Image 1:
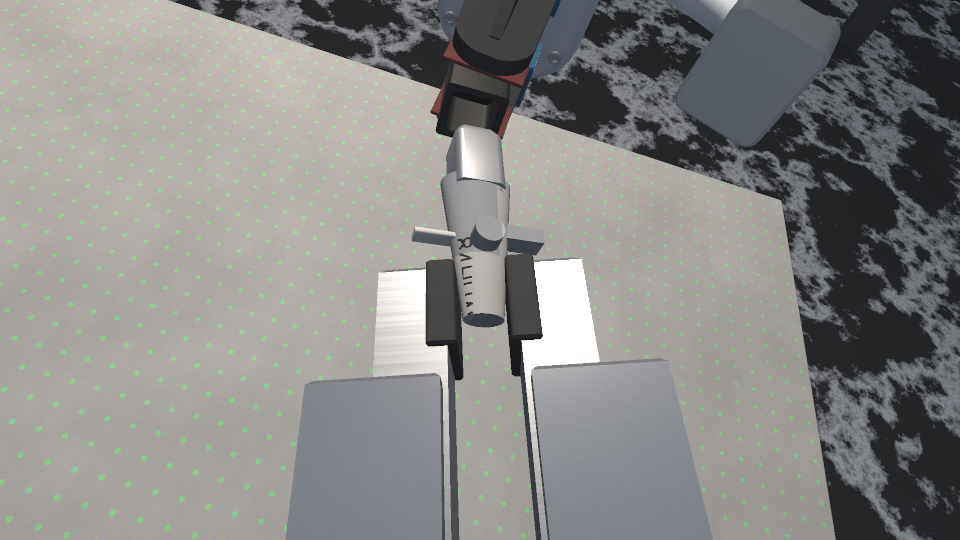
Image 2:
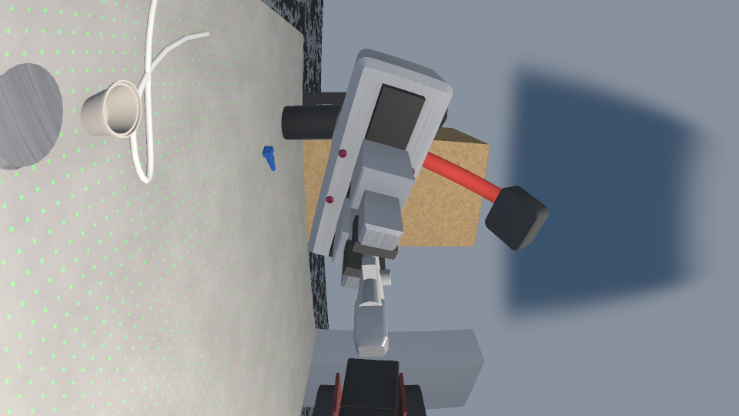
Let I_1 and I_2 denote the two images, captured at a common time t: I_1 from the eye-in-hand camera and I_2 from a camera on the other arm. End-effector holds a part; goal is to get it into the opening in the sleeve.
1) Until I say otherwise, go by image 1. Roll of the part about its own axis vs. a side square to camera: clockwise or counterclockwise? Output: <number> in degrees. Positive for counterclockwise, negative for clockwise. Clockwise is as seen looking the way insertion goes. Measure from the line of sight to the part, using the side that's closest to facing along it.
-19.3

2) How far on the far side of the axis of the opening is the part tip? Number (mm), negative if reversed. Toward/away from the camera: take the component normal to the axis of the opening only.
1

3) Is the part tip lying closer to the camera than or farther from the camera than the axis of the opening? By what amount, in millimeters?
Farther, 1 mm

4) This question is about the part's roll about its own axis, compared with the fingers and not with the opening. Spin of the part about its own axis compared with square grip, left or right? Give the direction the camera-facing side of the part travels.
Right

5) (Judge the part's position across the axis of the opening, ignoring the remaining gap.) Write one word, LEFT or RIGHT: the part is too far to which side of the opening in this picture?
RIGHT

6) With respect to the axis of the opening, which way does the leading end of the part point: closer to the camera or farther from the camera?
Closer

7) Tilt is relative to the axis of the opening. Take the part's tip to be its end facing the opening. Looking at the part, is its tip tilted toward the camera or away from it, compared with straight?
toward
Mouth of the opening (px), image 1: (471, 116)
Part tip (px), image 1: (472, 139)
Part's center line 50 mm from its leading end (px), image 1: (482, 308)
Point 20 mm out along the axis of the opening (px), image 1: (464, 164)
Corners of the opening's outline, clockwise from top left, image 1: (454, 90), (500, 103), (487, 140), (443, 129)
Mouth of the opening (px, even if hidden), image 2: (373, 372)
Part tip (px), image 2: (371, 351)
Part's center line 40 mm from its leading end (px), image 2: (370, 269)
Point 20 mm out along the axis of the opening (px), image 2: (377, 328)
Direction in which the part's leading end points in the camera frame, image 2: [0.00, 0.60, -0.80]
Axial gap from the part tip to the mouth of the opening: 8 mm
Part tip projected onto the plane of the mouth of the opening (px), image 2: (369, 370)
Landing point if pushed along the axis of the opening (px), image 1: (474, 121)

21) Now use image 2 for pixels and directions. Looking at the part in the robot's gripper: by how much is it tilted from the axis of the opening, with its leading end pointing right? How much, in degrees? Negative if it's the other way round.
5.5
